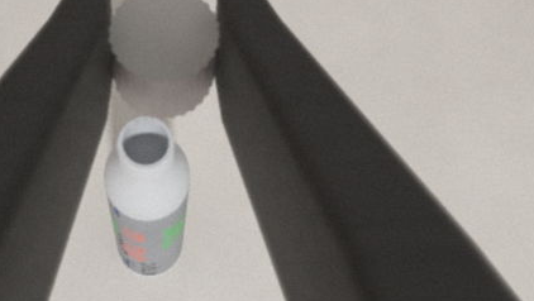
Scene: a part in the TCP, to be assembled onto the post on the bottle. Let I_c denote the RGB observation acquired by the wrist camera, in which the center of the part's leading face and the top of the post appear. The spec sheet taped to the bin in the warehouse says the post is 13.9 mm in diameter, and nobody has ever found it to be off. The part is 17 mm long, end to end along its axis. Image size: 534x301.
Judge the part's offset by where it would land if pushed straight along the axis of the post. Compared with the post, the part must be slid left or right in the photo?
Left
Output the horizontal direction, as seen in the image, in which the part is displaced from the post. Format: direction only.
right
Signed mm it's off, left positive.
-4 mm
